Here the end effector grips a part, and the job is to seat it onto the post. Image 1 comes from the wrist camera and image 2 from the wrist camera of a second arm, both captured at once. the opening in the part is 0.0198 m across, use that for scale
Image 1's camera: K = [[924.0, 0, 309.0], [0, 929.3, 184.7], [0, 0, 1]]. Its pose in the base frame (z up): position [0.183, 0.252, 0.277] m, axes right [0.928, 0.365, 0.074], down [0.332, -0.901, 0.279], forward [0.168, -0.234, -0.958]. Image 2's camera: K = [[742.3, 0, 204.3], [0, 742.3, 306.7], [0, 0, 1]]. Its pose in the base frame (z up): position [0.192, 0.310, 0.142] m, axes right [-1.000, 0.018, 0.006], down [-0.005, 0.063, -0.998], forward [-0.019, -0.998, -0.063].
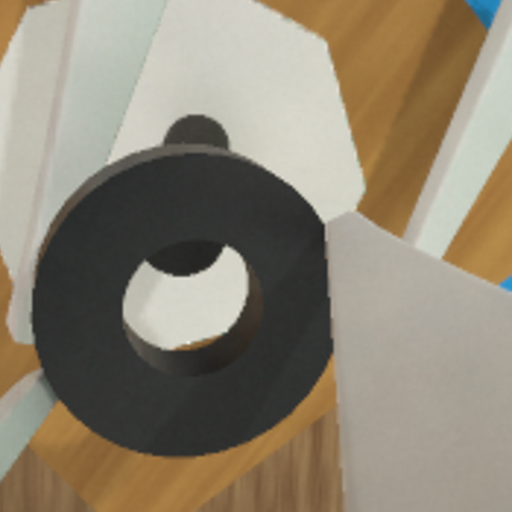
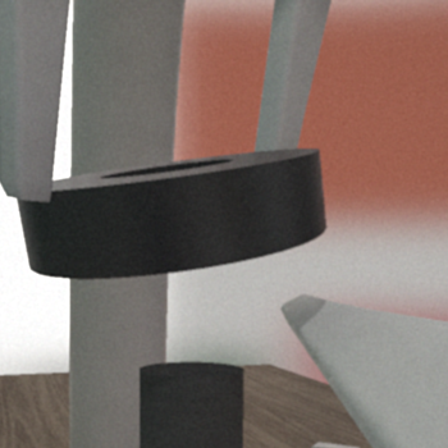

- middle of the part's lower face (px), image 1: (183, 287)
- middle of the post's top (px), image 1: (181, 233)
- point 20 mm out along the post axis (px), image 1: (173, 277)
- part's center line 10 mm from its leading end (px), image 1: (193, 306)
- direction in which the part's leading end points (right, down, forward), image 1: [-0.26, -0.16, 0.95]
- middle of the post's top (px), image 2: (191, 368)
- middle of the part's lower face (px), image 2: (178, 244)
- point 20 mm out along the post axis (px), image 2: (192, 234)
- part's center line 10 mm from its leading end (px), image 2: (168, 177)
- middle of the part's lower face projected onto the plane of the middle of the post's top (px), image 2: (177, 367)
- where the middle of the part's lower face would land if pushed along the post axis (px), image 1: (189, 246)
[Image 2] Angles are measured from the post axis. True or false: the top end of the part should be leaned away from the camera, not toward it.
True
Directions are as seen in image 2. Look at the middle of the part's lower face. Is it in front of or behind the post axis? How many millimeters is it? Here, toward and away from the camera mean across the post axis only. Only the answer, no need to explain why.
behind, 1.6 mm
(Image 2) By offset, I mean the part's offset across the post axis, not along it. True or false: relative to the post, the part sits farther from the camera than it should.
True
